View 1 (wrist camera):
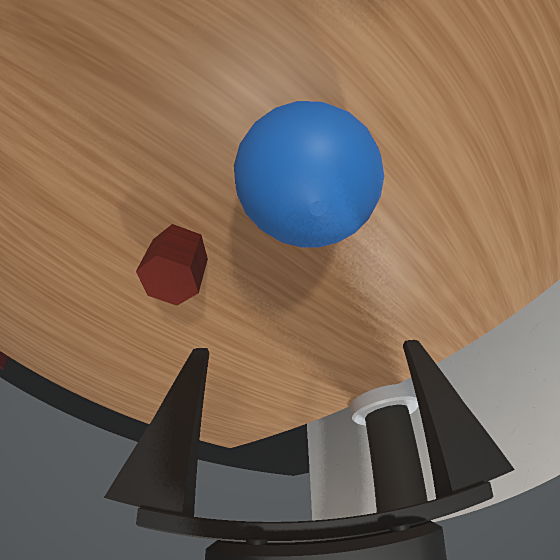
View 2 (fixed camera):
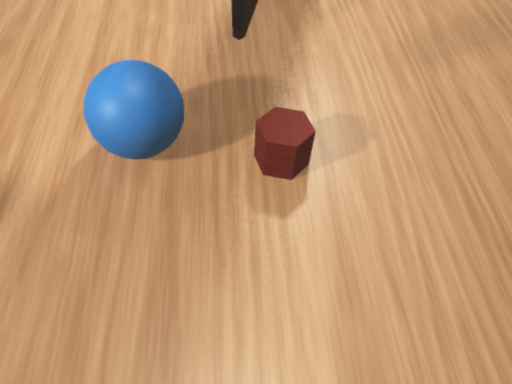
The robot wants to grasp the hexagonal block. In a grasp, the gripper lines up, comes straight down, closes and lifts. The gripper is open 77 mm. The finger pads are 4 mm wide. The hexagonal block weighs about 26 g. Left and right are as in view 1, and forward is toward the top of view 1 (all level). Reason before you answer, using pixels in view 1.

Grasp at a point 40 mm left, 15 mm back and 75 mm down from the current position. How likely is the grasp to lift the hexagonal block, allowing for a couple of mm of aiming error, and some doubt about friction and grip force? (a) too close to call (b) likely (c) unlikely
Open fingertips: [170, 261] and [294, 256]
Their height above the table: 8 mm
Way in: a finger hits the hexagonal block at [152, 284].
Answer: c
